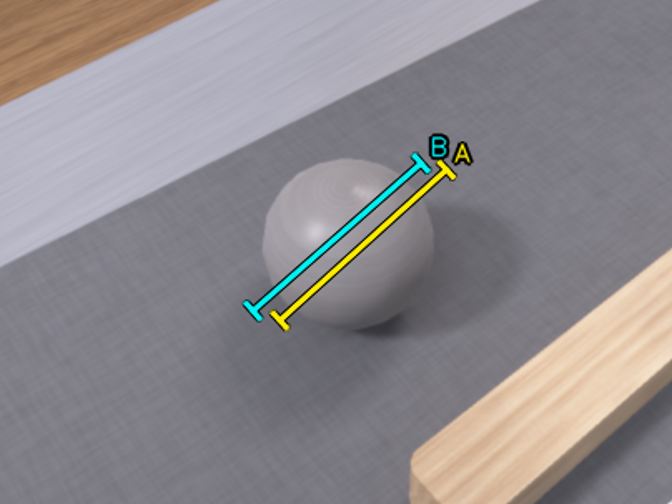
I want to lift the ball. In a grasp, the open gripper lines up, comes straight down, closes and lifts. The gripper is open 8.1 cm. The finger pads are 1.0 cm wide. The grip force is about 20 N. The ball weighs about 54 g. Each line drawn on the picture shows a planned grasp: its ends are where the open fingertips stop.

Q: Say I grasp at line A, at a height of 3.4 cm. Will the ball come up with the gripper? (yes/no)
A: yes
